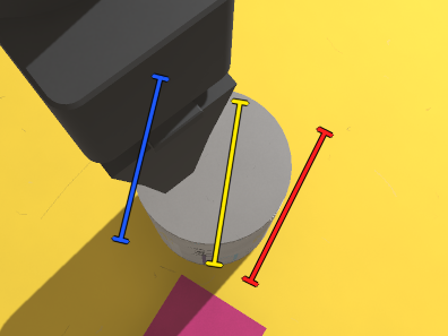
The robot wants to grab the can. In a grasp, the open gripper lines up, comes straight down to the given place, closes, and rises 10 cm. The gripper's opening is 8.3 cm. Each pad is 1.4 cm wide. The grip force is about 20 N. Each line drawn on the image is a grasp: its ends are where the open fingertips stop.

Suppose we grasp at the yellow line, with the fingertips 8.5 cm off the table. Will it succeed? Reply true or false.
true
